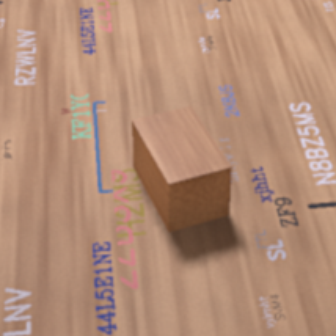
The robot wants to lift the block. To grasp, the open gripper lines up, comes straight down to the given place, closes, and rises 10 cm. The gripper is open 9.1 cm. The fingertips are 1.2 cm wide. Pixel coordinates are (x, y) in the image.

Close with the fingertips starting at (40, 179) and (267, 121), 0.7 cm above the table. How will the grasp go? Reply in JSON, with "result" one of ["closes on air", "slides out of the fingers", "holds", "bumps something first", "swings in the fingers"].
{"result": "holds"}
